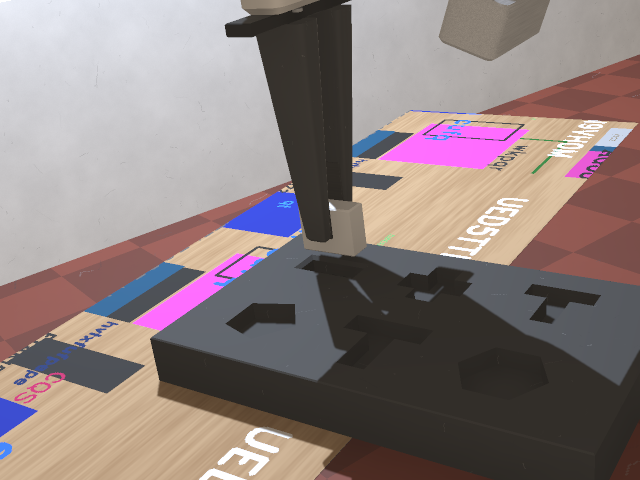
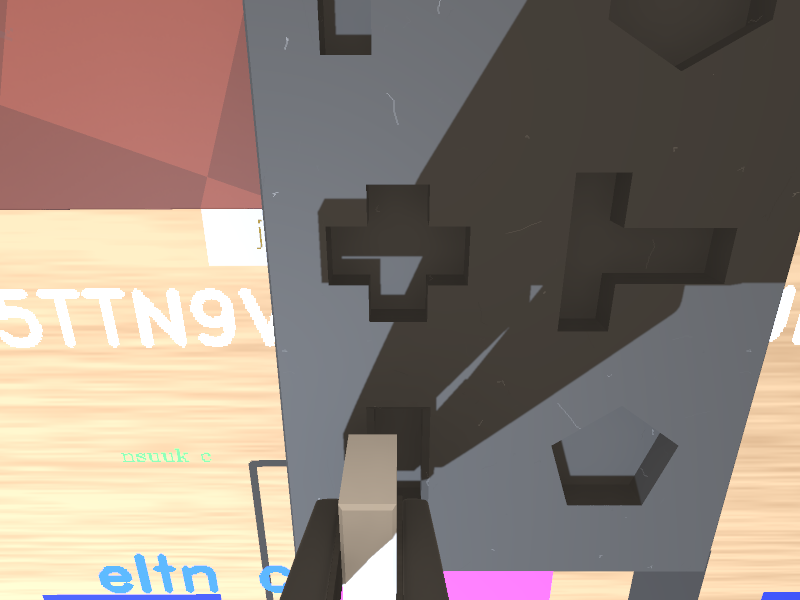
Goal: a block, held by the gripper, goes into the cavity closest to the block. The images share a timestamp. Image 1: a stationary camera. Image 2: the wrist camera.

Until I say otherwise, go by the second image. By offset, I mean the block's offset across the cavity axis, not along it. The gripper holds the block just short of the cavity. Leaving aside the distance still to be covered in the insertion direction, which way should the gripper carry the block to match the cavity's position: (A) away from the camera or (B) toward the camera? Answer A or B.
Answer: B

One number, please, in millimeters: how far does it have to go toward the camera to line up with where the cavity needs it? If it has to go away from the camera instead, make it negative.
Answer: +1 mm

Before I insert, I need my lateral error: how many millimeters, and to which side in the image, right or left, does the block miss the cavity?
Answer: 7 mm, left
